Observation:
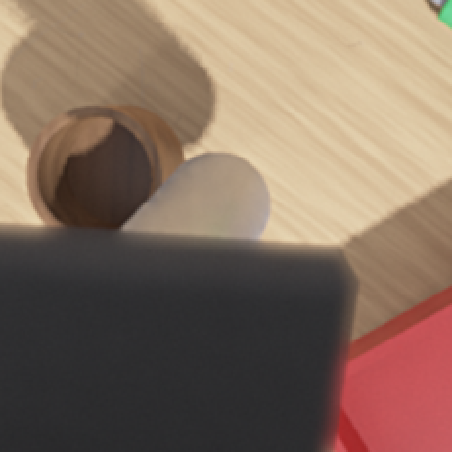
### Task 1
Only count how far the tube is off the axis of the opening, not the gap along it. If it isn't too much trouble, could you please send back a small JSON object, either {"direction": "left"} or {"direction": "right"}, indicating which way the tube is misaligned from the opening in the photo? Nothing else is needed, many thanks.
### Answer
{"direction": "right"}
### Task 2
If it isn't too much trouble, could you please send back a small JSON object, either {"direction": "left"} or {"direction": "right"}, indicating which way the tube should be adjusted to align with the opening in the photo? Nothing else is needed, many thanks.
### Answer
{"direction": "left"}
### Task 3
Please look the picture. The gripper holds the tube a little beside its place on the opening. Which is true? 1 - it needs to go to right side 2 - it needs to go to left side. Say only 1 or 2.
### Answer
2
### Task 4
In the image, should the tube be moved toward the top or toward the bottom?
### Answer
Top
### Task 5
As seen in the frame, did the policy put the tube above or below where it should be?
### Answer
Below
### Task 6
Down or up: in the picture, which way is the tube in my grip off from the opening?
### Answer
down
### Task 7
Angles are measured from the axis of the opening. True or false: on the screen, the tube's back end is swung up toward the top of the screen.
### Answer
False
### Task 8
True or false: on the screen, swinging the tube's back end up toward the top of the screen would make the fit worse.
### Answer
False
